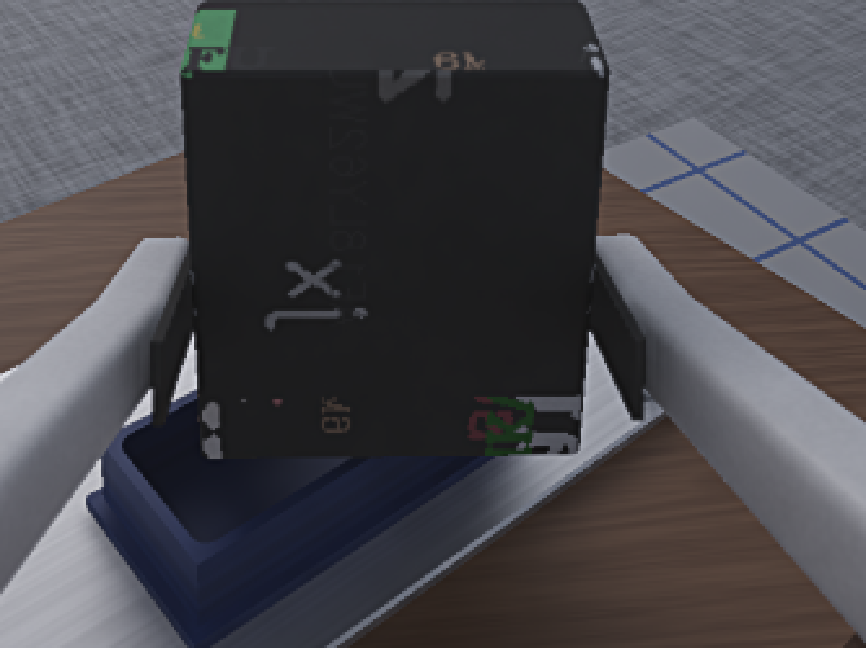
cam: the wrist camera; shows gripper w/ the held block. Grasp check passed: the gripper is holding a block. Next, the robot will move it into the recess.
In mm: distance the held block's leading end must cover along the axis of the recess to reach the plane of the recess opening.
2.4 mm

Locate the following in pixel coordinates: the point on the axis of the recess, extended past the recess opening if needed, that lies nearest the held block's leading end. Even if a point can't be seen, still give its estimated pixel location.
(318, 389)

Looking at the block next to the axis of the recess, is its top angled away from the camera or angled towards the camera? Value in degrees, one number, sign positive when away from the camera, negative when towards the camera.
2

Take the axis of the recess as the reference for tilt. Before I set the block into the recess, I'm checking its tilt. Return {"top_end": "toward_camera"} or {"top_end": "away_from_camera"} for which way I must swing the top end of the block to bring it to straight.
{"top_end": "toward_camera"}

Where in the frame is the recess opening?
(318, 401)

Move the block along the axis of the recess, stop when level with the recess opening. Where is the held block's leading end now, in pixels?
(388, 416)

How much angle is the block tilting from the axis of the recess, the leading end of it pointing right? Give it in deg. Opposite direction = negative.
1

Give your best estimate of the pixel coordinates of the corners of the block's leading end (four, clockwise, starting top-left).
(218, 359), (555, 356), (576, 454), (204, 458)

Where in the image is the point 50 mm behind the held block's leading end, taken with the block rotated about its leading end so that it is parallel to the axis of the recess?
(400, 127)

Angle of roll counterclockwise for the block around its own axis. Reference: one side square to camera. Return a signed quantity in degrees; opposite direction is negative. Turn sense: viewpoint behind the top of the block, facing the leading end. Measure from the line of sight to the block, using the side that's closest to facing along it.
2

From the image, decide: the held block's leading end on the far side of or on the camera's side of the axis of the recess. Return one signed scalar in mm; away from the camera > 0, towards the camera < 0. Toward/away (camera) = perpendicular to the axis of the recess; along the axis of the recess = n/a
-3.0

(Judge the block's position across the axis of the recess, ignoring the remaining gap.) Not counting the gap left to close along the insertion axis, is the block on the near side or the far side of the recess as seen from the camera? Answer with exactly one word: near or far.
near

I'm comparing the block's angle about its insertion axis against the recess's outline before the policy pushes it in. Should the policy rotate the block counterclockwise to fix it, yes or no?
Yes.

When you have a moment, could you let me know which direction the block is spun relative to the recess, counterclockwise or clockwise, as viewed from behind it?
Clockwise

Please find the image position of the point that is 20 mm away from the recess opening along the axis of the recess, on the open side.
(319, 298)

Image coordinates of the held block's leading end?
(389, 405)
